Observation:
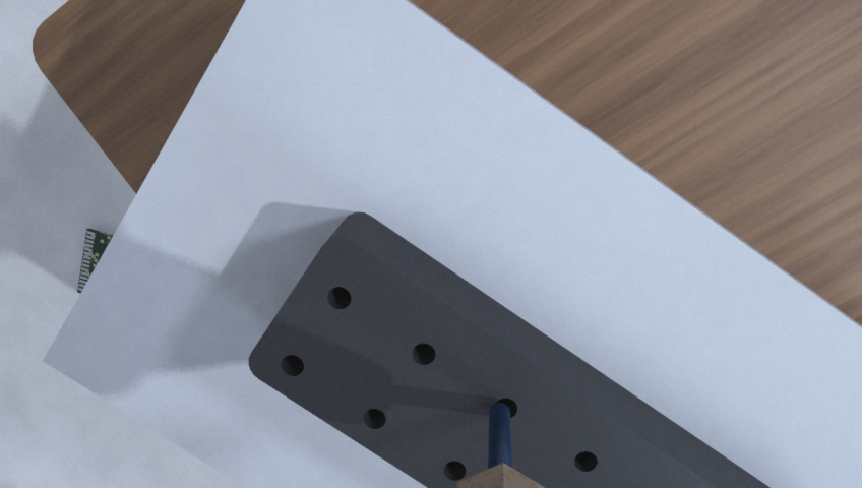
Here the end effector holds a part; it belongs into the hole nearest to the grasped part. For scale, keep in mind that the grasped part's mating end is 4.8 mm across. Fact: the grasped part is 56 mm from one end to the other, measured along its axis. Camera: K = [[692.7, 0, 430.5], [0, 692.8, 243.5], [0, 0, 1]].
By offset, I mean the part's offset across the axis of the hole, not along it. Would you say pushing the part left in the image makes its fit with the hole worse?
Yes
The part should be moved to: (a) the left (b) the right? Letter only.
b
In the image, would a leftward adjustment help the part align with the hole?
No
